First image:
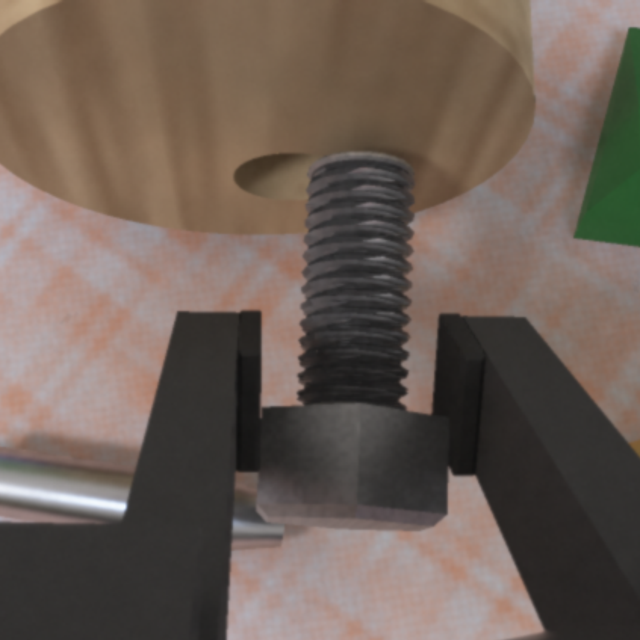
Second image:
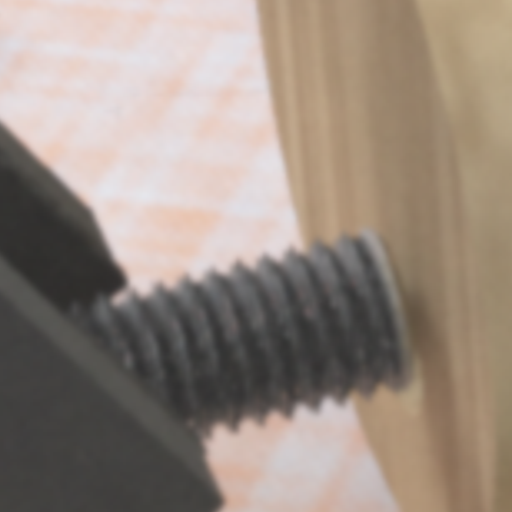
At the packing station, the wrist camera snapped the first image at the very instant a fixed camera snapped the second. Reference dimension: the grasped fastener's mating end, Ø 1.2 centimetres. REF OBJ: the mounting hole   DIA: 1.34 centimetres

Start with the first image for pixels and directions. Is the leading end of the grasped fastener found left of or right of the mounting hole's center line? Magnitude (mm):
Right, 7.9 mm
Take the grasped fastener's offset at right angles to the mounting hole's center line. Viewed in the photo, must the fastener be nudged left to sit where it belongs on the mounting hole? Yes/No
Yes
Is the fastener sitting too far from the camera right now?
No
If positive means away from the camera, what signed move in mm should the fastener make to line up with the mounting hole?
+6.2 mm
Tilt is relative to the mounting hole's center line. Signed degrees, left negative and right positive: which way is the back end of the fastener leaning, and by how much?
-3°
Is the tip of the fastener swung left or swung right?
It's swung right.
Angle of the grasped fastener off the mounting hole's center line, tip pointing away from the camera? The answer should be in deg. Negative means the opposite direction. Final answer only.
-3
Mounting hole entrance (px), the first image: (291, 177)
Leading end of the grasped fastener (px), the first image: (361, 170)
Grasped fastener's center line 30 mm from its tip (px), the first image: (350, 441)
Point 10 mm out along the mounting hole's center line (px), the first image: (290, 259)
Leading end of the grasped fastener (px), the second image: (391, 307)
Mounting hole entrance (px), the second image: (392, 322)
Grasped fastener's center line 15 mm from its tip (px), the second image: (183, 360)
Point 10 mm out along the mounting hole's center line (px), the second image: (259, 354)
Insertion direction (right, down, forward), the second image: [0.95, -0.18, 0.24]
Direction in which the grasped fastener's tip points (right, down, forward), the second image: [0.96, -0.21, 0.18]
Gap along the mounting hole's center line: 1.9 mm
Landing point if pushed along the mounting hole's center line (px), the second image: (418, 300)
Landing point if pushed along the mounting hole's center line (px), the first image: (361, 153)
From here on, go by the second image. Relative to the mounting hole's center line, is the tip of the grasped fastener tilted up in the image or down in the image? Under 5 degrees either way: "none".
none
